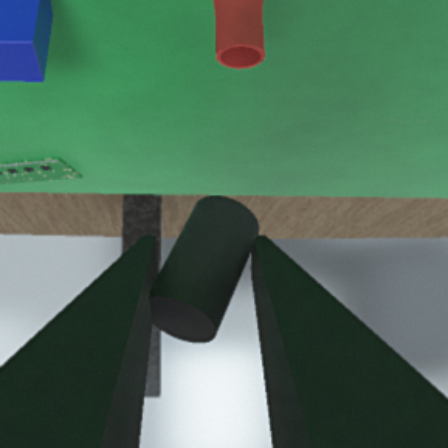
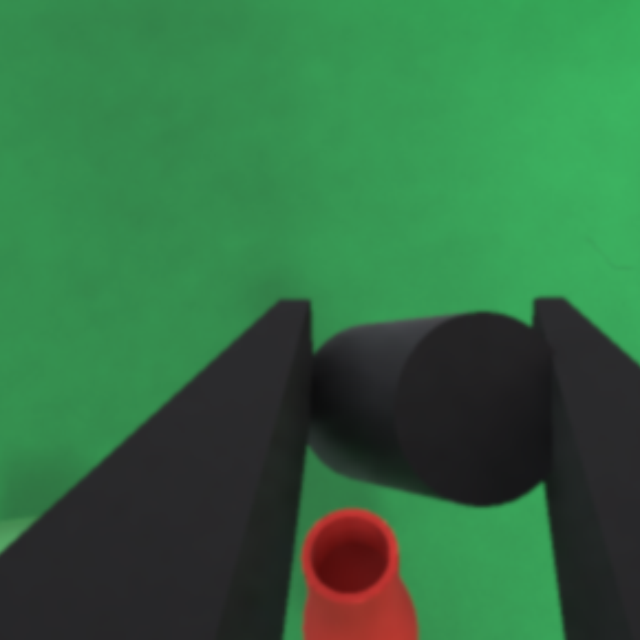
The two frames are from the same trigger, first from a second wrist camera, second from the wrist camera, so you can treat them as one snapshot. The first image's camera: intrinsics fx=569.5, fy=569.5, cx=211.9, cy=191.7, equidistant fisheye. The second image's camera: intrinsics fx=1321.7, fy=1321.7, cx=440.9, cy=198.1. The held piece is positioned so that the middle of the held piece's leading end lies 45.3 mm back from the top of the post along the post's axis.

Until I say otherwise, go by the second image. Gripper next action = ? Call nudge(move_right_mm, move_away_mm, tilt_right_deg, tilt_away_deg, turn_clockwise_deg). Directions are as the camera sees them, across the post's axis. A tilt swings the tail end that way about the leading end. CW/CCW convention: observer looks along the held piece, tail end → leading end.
nudge(-4.7, -1.0, -18, 29, 0)
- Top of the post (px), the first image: x=240, y=57
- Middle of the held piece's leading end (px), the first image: x=226, y=220
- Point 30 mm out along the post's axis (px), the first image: x=243, y=159
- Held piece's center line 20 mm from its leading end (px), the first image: x=197, y=282
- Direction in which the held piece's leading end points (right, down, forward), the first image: [0.35, -0.68, 0.65]
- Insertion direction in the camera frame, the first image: [-0.01, -0.96, 0.29]
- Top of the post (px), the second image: x=350, y=554
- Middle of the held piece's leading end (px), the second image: x=372, y=402
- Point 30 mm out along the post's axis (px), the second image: x=338, y=469
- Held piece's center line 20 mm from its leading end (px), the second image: x=439, y=405
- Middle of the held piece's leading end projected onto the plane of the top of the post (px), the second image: x=383, y=543
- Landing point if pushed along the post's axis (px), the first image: x=223, y=60

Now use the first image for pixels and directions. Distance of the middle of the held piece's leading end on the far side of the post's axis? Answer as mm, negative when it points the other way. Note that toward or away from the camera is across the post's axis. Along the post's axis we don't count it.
+1.3

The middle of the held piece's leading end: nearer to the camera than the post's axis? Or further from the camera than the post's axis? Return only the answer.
Further
